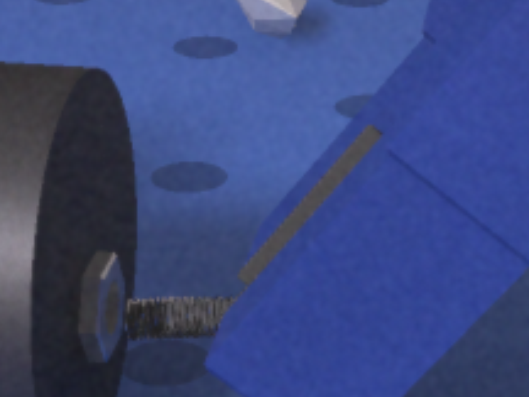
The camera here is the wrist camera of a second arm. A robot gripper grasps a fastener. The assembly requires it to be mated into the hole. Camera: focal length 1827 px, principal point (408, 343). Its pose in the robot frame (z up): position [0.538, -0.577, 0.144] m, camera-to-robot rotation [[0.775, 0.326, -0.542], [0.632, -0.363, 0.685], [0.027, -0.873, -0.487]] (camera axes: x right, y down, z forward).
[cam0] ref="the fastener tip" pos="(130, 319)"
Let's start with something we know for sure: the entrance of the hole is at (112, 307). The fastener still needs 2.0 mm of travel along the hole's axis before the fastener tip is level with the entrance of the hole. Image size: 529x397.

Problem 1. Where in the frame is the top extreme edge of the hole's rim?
(114, 280)
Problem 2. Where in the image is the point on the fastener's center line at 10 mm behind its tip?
(200, 317)
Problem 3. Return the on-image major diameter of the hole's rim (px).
54
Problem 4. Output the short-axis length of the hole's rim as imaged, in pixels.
13
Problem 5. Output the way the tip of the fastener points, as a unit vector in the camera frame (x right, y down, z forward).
[-0.99, 0.03, 0.16]
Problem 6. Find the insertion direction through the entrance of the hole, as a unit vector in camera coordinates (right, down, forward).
[-0.99, -0.07, 0.08]
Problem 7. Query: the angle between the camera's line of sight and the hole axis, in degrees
76
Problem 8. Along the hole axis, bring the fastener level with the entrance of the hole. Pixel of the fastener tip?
(116, 318)
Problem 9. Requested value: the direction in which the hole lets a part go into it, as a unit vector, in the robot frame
[-0.84, -0.55, 0.00]
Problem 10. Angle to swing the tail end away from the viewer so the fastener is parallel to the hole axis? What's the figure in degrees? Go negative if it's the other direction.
+5
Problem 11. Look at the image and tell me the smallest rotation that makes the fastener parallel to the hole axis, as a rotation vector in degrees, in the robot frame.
[-4, 6, 1]
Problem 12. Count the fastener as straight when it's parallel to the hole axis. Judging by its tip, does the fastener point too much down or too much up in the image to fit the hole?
down
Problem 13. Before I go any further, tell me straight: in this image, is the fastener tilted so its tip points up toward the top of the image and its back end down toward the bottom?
No
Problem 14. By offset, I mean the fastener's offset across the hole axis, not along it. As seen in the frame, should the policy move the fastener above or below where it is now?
Above
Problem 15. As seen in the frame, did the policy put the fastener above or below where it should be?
Below
